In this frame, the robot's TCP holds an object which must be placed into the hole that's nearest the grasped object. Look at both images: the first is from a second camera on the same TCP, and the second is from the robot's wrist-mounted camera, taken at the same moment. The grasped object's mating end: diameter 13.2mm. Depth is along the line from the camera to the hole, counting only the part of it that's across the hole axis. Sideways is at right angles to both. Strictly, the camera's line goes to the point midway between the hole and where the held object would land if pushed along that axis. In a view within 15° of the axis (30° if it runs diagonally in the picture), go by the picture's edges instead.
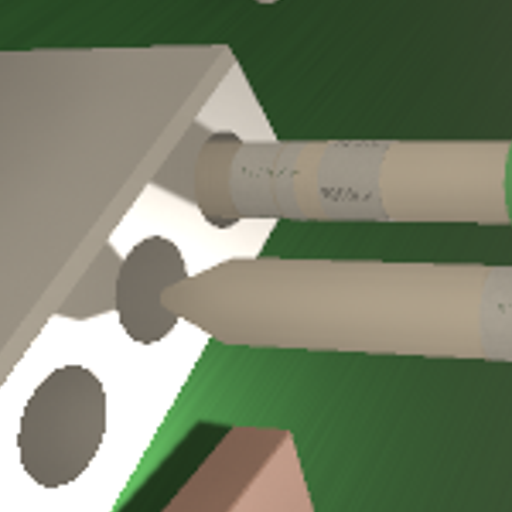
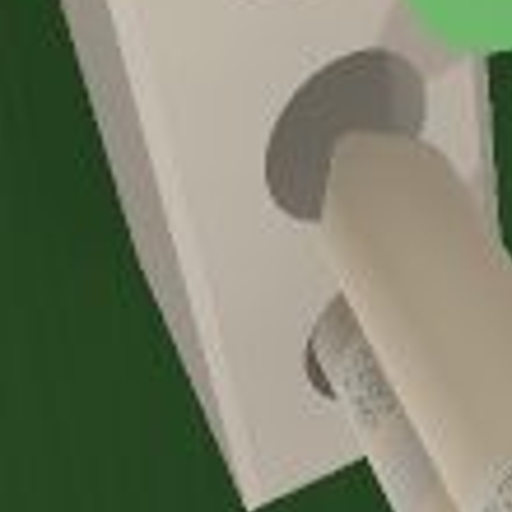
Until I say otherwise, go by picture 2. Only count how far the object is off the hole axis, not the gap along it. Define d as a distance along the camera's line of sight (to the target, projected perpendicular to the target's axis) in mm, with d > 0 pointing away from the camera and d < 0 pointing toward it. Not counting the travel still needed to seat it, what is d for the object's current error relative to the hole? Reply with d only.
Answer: -1.1

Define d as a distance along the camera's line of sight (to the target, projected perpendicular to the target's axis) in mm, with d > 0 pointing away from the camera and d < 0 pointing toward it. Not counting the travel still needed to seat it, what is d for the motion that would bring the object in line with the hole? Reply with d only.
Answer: 1.1
